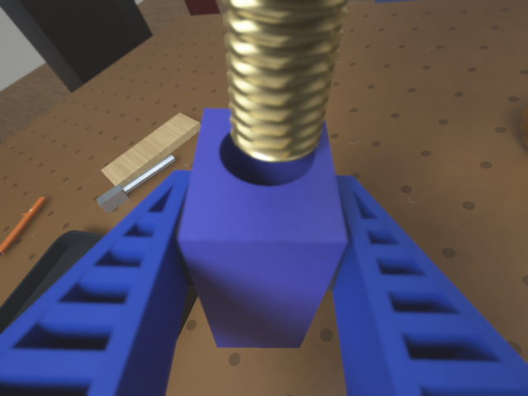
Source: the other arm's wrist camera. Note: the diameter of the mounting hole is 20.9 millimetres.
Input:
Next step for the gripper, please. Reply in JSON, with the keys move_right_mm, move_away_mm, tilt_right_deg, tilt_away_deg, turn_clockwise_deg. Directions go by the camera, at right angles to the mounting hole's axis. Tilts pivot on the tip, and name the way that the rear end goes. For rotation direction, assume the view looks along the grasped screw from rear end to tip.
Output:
{"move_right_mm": -1.7, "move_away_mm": -3.7, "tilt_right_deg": 0, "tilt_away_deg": 0, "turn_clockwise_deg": 0}
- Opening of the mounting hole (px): (267,150)
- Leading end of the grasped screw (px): (276,133)
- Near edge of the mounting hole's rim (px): (264,186)
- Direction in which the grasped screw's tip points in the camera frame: [-0.03, 0.61, 0.79]
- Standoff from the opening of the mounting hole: 0.002 m
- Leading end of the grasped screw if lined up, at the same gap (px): (267,144)
